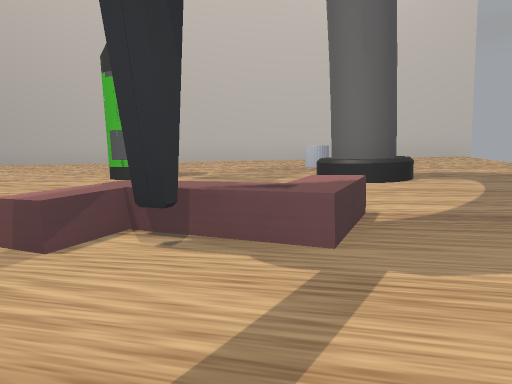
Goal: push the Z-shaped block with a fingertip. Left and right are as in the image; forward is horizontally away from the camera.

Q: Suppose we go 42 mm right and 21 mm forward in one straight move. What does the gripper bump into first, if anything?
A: The Z-shaped block
